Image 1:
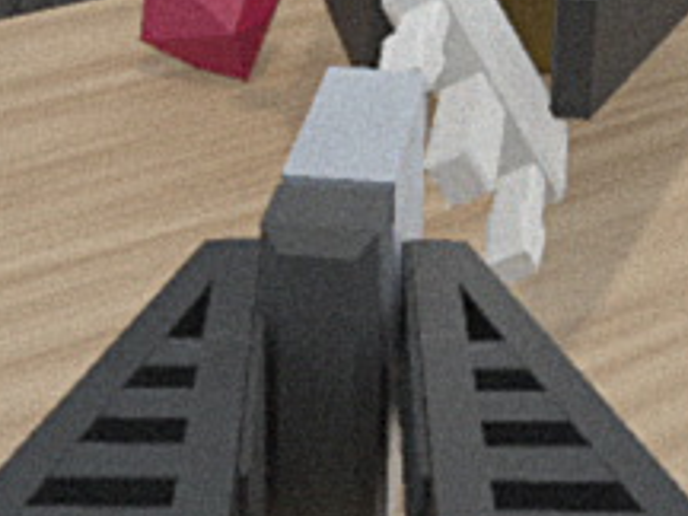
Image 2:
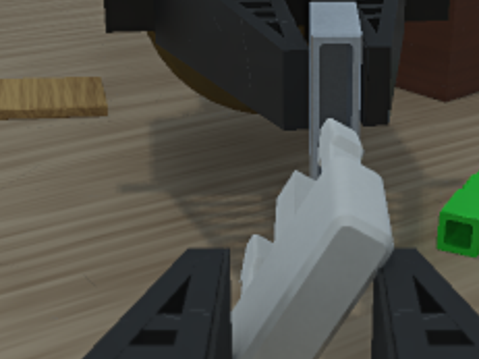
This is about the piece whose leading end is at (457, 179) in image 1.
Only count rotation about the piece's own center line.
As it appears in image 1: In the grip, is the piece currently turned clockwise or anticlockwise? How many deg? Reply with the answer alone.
anticlockwise, 30 degrees
